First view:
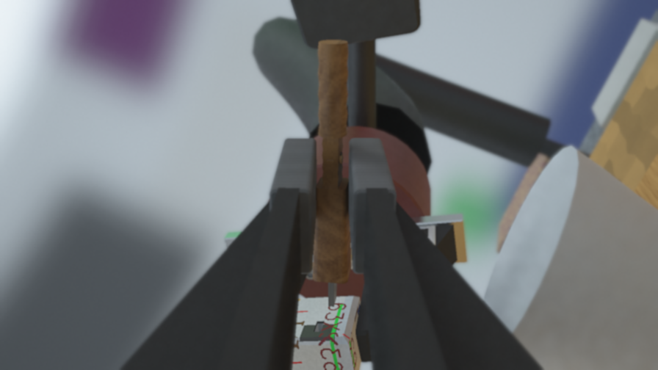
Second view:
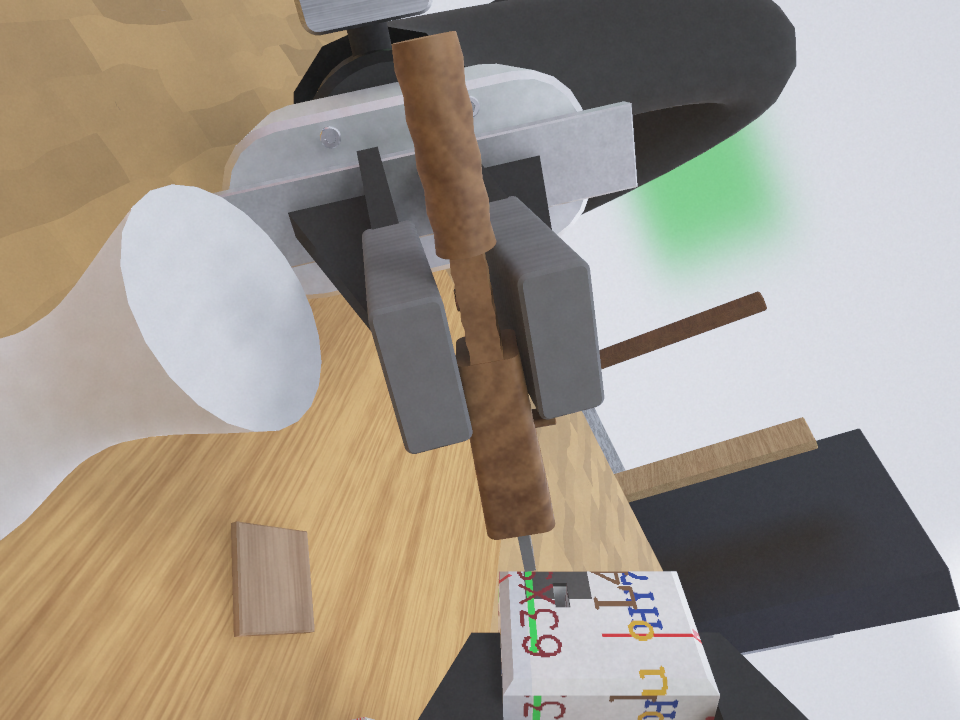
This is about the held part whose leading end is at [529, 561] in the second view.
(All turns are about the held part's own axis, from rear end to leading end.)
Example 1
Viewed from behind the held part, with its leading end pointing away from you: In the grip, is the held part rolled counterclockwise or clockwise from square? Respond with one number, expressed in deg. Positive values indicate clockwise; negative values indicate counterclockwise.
9
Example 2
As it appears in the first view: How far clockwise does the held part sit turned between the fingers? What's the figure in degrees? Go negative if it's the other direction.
9
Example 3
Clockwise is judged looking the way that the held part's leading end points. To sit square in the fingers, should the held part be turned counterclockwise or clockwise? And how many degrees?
9° counterclockwise
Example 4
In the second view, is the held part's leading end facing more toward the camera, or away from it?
Away
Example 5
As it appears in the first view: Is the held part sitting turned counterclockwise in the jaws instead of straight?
No
